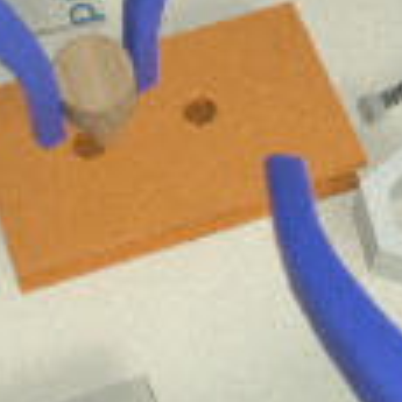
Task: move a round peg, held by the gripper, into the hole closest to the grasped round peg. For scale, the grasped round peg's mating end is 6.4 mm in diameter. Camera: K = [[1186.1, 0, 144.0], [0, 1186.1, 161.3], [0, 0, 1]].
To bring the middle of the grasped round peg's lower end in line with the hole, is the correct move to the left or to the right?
left

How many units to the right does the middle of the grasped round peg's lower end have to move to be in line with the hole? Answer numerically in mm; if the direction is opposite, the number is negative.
-4.2

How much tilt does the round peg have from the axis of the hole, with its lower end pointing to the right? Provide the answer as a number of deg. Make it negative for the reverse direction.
+3

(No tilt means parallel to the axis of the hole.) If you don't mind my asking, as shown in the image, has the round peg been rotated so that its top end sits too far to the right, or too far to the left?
Its top end sits 3° too far to the left.

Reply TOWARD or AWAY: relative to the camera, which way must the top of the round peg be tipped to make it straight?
AWAY

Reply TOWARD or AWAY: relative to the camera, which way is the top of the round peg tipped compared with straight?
TOWARD

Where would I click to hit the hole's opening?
(88, 142)

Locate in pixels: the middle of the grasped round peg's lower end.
(107, 132)

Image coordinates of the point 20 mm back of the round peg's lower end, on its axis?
(99, 100)

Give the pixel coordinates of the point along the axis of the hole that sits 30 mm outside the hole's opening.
(80, 66)

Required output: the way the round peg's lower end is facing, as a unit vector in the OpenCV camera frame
[0.05, 0.29, 0.96]

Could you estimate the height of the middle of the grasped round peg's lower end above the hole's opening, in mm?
1.8 mm

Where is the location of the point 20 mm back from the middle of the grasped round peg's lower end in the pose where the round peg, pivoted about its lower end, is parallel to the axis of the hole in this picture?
(103, 83)

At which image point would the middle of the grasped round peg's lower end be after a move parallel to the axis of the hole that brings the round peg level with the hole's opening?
(108, 136)
